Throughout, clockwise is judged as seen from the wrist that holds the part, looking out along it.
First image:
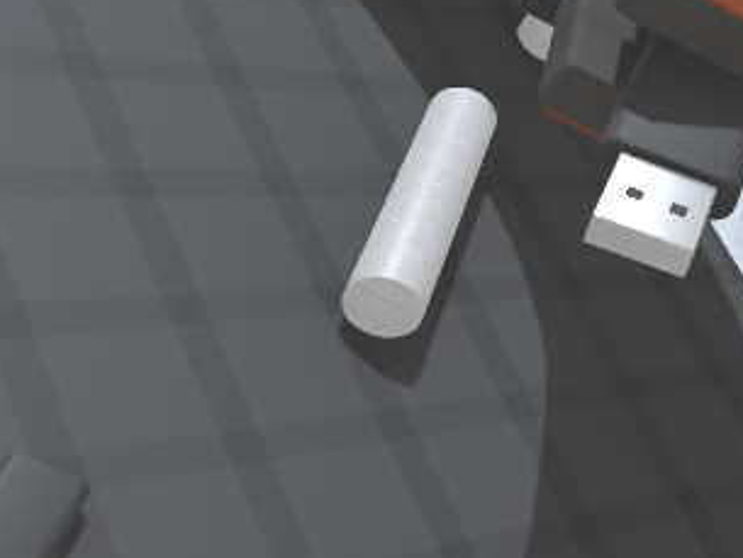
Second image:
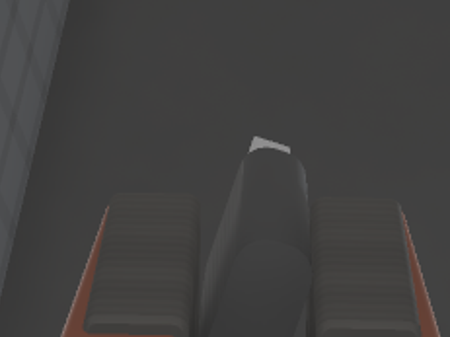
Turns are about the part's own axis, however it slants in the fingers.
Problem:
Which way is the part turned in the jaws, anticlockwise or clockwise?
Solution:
clockwise
